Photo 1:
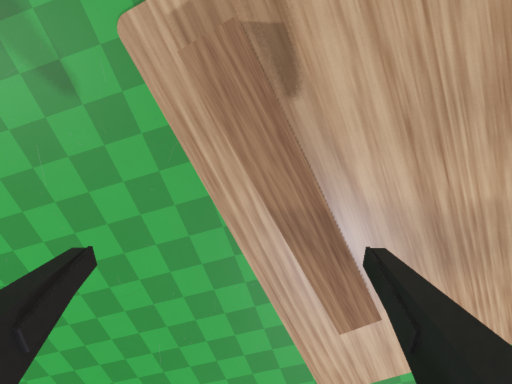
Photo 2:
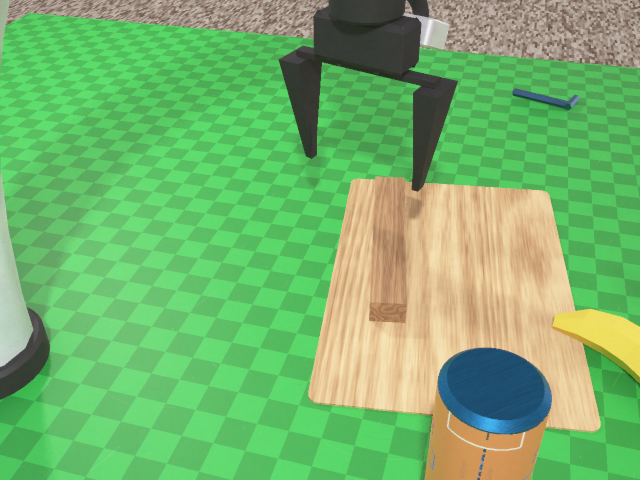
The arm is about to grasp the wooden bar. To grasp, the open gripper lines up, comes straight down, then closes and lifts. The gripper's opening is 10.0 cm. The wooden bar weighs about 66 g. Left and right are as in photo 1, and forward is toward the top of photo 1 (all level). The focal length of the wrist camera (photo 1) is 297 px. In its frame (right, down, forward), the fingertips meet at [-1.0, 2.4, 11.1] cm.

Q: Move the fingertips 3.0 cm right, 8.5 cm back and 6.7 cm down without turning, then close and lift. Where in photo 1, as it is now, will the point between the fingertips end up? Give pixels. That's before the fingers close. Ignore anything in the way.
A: [285, 299]

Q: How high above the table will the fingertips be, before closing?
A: 0.1 cm

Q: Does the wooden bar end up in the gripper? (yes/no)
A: no

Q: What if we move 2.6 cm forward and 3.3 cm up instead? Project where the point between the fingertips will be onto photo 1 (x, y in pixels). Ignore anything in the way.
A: [213, 245]

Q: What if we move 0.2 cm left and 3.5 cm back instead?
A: [228, 323]

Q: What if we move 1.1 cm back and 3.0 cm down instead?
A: [235, 237]

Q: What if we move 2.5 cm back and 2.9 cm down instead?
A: [236, 261]
